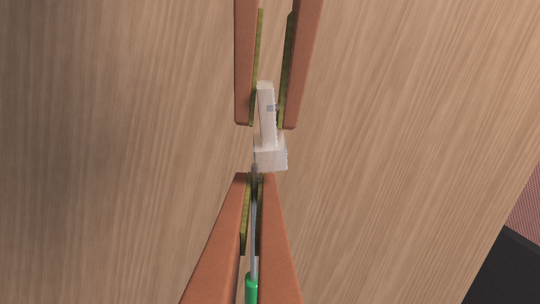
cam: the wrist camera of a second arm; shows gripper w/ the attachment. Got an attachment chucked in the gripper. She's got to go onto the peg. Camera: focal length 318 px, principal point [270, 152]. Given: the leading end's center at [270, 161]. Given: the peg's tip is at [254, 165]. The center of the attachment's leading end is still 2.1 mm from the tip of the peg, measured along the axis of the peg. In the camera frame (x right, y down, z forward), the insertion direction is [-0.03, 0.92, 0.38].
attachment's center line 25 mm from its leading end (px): [265, 97]
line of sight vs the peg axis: 65°
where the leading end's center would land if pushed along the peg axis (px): [270, 166]
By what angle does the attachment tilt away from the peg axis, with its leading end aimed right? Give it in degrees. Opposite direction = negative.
+6
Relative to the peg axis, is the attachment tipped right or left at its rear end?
left
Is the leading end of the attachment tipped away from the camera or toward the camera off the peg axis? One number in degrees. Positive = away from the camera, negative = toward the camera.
+8
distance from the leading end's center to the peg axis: 6 mm
